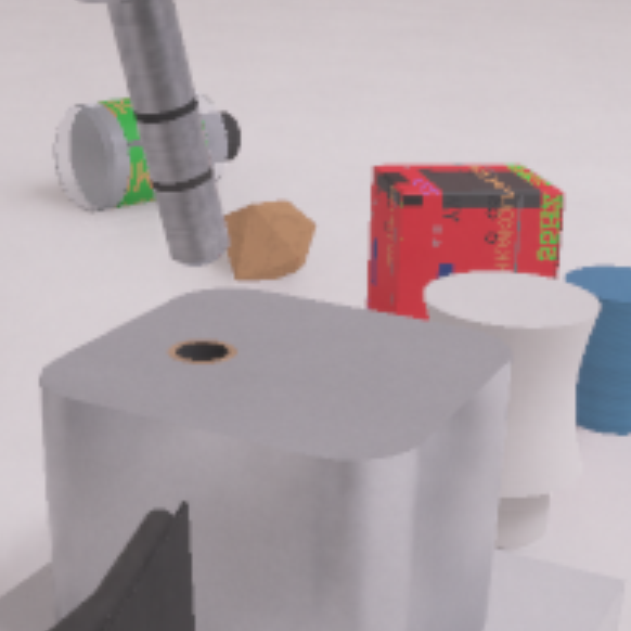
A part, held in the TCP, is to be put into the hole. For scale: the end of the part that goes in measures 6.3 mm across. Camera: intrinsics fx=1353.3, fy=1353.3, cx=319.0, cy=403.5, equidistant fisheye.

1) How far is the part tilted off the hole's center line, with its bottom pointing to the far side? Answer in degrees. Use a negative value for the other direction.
10
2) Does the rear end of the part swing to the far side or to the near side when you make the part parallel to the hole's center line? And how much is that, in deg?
Far side, 10 degrees
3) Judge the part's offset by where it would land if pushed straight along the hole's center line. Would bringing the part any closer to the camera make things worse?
Yes
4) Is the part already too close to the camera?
Yes
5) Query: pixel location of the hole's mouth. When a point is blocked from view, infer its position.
(202, 351)
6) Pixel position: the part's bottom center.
(201, 256)
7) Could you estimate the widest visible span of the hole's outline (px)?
54 px
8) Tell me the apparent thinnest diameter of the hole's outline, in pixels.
19 px
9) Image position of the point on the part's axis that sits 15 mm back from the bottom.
(169, 124)
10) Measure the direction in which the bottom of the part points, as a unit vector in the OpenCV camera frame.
[0.17, 0.82, 0.55]
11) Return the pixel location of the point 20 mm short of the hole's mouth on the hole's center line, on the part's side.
(202, 199)
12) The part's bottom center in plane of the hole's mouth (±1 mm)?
No
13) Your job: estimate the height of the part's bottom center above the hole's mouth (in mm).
21.1 mm
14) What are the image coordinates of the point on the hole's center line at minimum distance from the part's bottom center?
(202, 191)
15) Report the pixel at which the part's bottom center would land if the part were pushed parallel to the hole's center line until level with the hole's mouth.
(202, 442)
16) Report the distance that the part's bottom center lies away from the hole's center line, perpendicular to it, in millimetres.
28.0 mm
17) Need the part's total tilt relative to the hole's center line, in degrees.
16 degrees
